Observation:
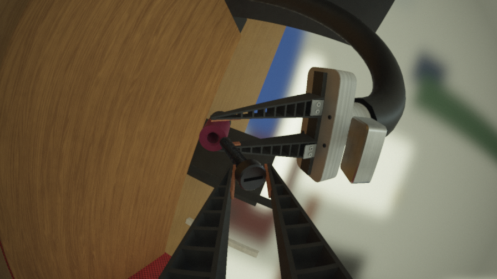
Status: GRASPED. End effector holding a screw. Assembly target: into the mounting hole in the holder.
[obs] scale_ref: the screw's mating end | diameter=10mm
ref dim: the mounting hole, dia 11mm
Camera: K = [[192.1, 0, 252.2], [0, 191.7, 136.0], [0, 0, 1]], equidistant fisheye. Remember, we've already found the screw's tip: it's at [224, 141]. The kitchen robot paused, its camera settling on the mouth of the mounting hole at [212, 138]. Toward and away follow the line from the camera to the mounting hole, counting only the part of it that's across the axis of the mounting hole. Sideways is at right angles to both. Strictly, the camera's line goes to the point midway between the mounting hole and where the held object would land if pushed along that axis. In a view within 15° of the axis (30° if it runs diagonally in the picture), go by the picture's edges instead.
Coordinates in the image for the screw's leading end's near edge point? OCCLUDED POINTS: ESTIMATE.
[226, 136]
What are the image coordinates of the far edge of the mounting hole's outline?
[210, 143]
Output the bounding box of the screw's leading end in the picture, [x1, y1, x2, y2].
[219, 136, 229, 146]
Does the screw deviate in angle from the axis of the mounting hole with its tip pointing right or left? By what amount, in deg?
Left, 21 degrees
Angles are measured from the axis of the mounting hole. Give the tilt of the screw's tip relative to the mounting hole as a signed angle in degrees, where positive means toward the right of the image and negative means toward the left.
-21°
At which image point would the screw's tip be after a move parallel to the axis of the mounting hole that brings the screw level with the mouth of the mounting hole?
[224, 140]
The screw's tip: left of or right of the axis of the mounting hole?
Right
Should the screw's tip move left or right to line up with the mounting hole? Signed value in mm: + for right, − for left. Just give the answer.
-11.1
